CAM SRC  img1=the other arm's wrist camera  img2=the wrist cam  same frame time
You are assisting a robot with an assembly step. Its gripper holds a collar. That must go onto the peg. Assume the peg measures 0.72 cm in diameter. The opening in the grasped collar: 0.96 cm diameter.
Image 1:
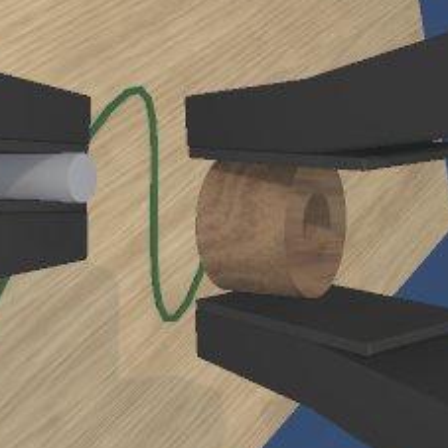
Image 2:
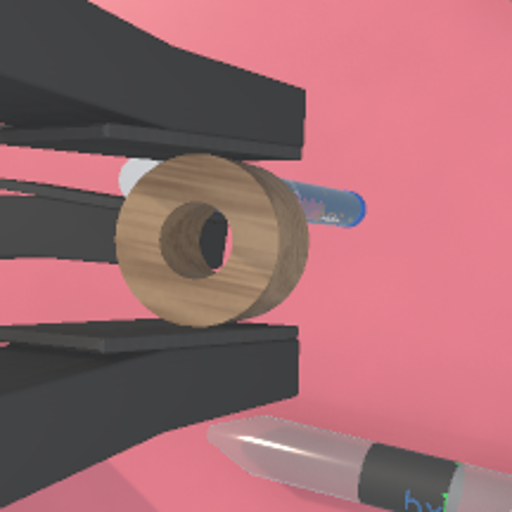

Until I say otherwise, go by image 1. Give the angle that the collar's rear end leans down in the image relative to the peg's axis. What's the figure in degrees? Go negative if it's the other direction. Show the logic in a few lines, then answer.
Leading end at (230, 220)
10 mm back along its center line: (290, 223)
If it were straight, that would be at (290, 223)
The difference has a component of 0.0 px up in the image
At about 6.77 px/mm, that's 0.0 / 6.77 = 0.0 mm
Its rear end leans asin(0.0 / 10) = 0° that way
So: 0
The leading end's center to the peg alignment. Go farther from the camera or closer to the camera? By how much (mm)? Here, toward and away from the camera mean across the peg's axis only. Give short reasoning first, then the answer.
Image 1: leading end at (230, 220), peg at (82, 177)
Image 2: leading end at (233, 241), peg at (141, 179)
Let g be the gap along the axis, d the offset away from image 1's camera, and s the offset downward in image 1
s ≈ 5.6 mm
In image 1 it looks 22.8 mm out along the axis: 0.8 g + 0.6 d - 0.01 s = 22.8
In image 2 it looks -13.1 mm out along the axis: 0.39 g - 0.92 d + 0.04 s = -13.1
Solving: g = 13.4 mm, d = 20.2 mm
So: 20.2 mm closer
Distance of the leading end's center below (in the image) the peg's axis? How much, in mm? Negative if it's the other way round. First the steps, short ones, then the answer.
Leading end at (230, 220), peg at (82, 177)
Gap along the axis ≈ 13.5 mm
Pushed straight on, it lands at (156, 217)
Its miss has a component of 36.7 px down in the image
Scale that way ≈ 6.51 px/mm
Offset = 36.7 / 6.51 = 5.6 mm
So: 5.6
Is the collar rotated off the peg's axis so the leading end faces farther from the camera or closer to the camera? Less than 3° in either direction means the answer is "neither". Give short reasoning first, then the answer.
If it were straight, the collar would be seen about 61° from end-on
It's seen about 61° from end-on
Its rear end leans 61 - 61 = 0°
So: neither
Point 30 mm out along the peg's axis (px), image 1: (269, 182)
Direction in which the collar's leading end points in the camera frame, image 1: [-0.80, -0.03, 0.60]
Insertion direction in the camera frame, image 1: [-0.80, -0.03, 0.60]
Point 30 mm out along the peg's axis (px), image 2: (47, 166)
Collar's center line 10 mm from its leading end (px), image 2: (207, 240)
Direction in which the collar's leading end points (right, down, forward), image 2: [0.25, -0.01, 0.97]
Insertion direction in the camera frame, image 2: [0.25, -0.01, 0.97]
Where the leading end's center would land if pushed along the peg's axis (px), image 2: (263, 242)
